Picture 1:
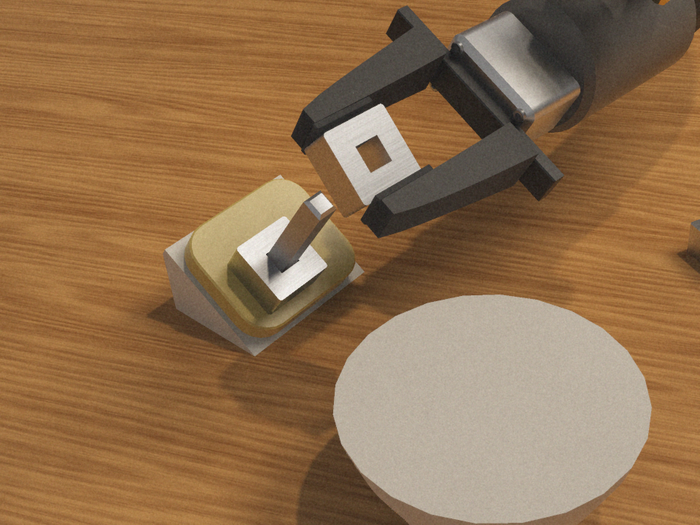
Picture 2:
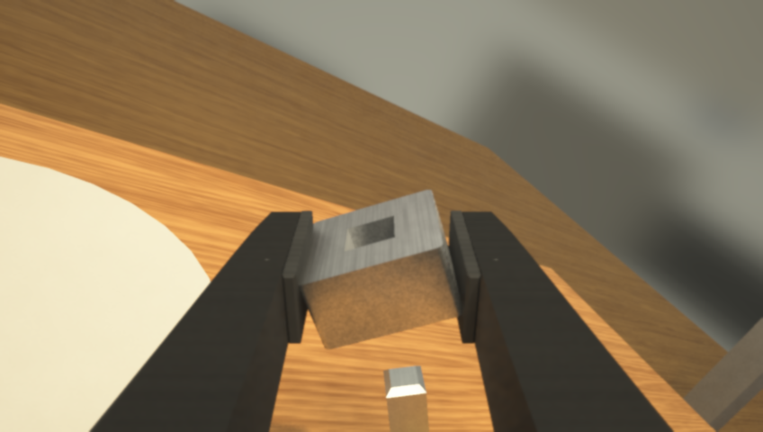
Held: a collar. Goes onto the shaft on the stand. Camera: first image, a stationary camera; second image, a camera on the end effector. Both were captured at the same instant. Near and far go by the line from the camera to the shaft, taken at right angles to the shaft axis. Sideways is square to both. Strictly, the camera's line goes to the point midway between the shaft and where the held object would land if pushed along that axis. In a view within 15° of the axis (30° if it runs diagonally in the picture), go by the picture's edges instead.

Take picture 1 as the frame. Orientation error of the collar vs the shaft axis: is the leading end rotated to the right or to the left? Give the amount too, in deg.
left, 11°
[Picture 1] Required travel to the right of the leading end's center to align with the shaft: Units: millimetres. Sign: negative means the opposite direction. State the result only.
-1.6
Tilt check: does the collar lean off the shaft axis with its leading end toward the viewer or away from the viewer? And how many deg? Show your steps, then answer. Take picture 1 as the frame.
Leading end at (352, 168)
10 mm back along its center line: (366, 158)
If it were straight, that would be at (363, 153)
The difference has a component of 2.2 px toward the viewer
At about 2.33 px/mm, that's 2.2 / 2.33 = 0.9 mm
Its rear end leans asin(0.9 / 10) = 5° that way, so its leading end points away from the viewer
So: away, 5°
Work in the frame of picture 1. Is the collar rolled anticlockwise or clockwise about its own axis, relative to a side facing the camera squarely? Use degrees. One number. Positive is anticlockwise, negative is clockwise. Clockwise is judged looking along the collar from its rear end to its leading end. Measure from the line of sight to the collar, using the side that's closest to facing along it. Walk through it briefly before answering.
Across its leading end, its midline runs from (332, 133) to (372, 202)
Square to the camera, that would run from (330, 134) to (374, 201)
So it's rolled about 4° clockwise
So: -4
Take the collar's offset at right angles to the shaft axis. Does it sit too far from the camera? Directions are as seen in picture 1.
Yes.
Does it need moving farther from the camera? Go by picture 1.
No.
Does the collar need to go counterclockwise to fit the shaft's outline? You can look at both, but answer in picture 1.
Yes
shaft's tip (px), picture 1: (321, 203)
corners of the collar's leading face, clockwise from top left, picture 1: (302, 149), (361, 118), (400, 185), (343, 219)
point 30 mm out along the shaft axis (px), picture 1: (351, 161)
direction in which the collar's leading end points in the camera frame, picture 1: [-0.46, 0.24, 0.85]
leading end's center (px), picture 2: (392, 294)
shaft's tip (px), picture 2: (403, 376)
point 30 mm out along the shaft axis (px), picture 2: (393, 264)
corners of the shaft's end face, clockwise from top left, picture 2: (388, 369), (415, 365), (419, 384), (391, 387)
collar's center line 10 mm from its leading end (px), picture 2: (377, 254)
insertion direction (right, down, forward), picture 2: [0.09, 0.90, 0.43]
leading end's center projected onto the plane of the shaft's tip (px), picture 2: (401, 385)
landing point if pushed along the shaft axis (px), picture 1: (328, 201)
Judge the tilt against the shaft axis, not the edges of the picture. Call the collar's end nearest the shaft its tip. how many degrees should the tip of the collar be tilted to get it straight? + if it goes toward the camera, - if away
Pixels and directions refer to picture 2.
-2°
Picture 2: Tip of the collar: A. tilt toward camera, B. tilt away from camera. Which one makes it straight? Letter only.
B
